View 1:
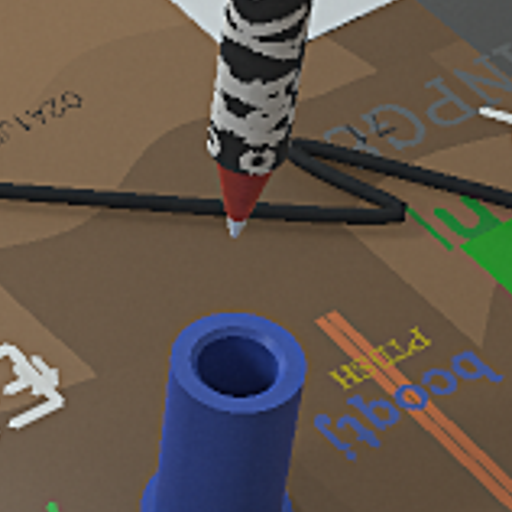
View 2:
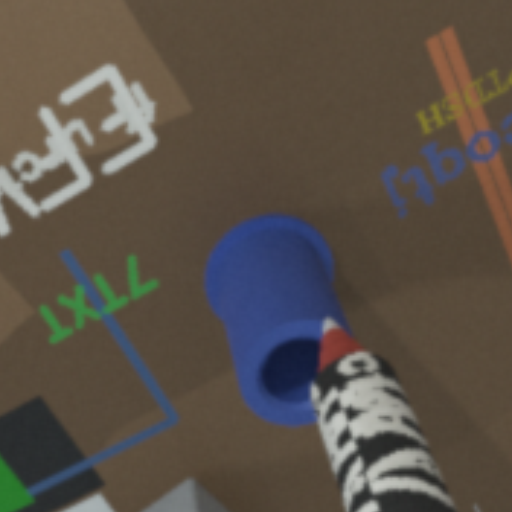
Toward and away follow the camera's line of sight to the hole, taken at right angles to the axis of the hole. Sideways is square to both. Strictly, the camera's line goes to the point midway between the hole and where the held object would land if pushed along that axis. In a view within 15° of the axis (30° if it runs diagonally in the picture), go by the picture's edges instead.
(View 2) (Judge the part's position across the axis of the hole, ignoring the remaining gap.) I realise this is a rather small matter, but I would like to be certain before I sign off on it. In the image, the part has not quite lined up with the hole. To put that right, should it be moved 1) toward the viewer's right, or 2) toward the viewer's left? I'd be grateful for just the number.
2
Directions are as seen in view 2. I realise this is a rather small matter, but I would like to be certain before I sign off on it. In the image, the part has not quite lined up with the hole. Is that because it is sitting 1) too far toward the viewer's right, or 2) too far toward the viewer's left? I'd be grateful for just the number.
1
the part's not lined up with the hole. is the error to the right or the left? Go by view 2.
to the right
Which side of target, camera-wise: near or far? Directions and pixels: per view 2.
Near.
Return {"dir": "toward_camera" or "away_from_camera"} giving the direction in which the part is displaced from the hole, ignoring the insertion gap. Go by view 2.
{"dir": "toward_camera"}
